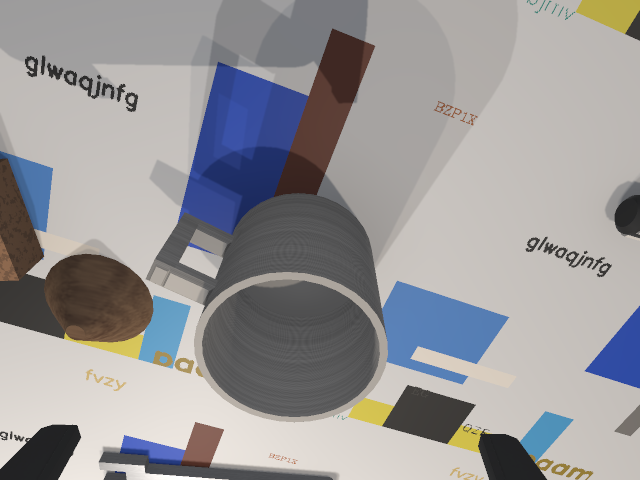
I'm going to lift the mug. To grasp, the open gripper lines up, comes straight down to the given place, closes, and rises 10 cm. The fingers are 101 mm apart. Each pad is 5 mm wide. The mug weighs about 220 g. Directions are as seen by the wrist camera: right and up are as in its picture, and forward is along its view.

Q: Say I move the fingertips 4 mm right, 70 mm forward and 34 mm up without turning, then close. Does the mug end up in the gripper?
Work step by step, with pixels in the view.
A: Open fingertips: [179, 274] and [430, 279]
Their height above the table: 80 mm
Way in: clear.
The fingers overlap it by 2 mm from their tips.
They only catch its edge, so the first finger pushes it aside.
Answer: No.

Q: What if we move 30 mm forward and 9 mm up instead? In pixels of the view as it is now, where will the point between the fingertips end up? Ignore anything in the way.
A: [287, 367]

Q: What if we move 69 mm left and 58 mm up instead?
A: [7, 207]

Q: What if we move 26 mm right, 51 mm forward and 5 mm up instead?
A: [363, 362]

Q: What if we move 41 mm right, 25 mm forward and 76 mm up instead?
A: [420, 152]
